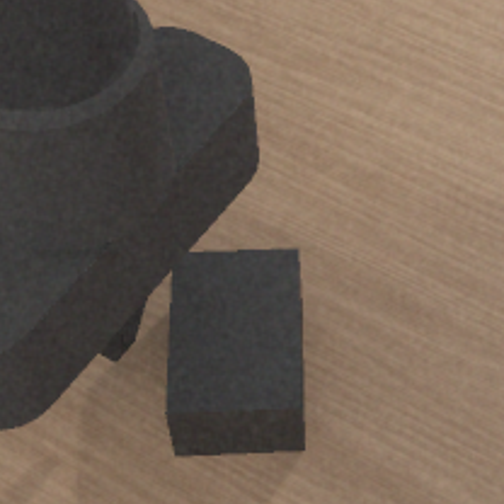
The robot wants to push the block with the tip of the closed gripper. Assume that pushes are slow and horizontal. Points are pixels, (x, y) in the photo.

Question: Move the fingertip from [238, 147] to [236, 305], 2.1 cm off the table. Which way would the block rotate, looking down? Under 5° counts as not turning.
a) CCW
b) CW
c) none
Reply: c
